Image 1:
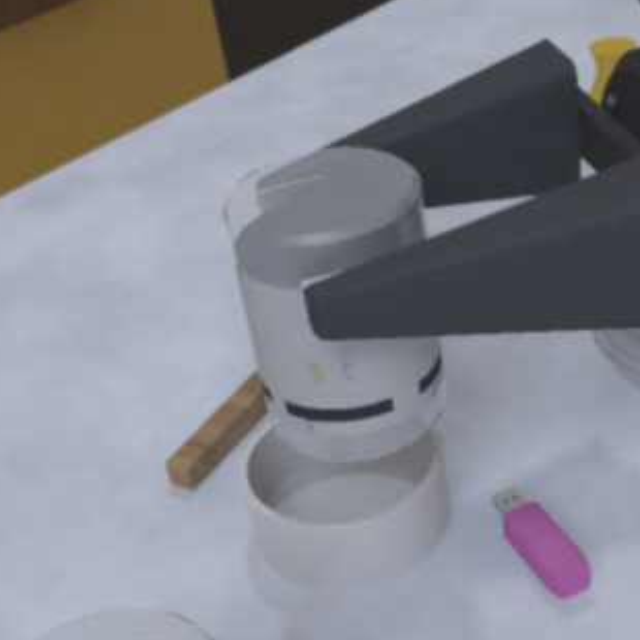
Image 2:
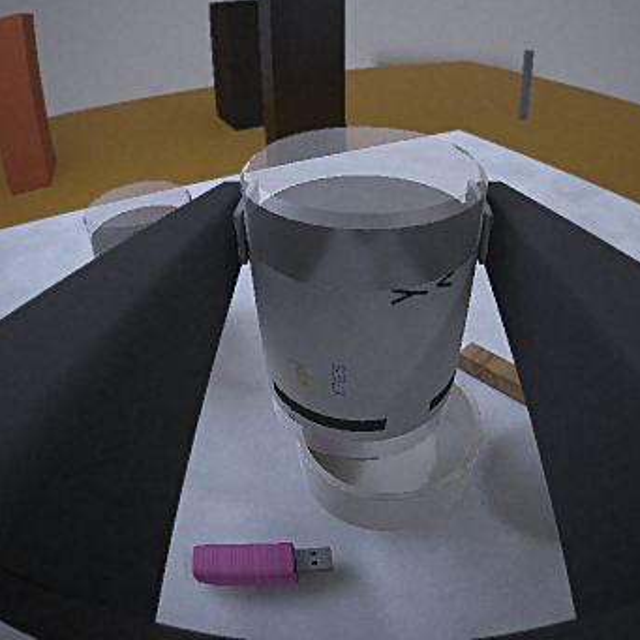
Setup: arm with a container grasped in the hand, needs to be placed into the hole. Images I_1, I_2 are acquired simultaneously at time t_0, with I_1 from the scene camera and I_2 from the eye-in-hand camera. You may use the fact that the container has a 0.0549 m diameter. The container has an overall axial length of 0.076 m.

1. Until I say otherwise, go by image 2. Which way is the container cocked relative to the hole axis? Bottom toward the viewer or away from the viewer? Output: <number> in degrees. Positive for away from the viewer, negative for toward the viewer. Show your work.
If it were straight, the container would be seen about 41° from end-on
It's seen about 40° from end-on
Its tail end leans 41 - 40 = 1° toward the viewer, so its bottom points away from the viewer
Answer: 1
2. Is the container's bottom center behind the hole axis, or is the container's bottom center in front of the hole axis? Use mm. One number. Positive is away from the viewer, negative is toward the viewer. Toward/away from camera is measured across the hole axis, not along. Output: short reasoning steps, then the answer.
Image 2: bottom at (360, 390), hole at (389, 418)
Image 1: bottom at (358, 408), hole at (340, 456)
Let g be the gap along the axis, d the offset away from image 2's camera, and s the offset to the right in image 2
s ≈ -9.8 mm
In image 2 it looks 8.4 mm out along the axis: 0.6 g + 0.8 d + 0.04 s = 8.4
In image 1 it looks 13.4 mm out along the axis: 0.78 g - 0.04 d + 0.63 s = 13.4
Solving: g = 24.7 mm, d = -7.5 mm
Answer: -7.5
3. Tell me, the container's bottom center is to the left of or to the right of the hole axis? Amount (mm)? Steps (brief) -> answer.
Bottom at (360, 390), hole at (389, 418)
Gap along the axis ≈ 24.8 mm
Pushed straight in, it lands at (360, 434)
Its miss has a component of 27.9 px to the left
Scale that way ≈ 2.84 px/mm
Offset = 27.9 / 2.84 = 9.8 mm
Answer: 9.8 mm left
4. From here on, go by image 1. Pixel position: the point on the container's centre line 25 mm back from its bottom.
(347, 342)
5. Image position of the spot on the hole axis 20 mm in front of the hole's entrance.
(331, 408)
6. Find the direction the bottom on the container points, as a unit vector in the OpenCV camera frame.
[0.11, 0.79, 0.60]
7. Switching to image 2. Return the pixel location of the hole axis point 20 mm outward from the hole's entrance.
(391, 383)
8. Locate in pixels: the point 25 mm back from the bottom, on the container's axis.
(361, 333)
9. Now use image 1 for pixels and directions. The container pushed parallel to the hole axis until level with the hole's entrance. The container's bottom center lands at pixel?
(369, 469)
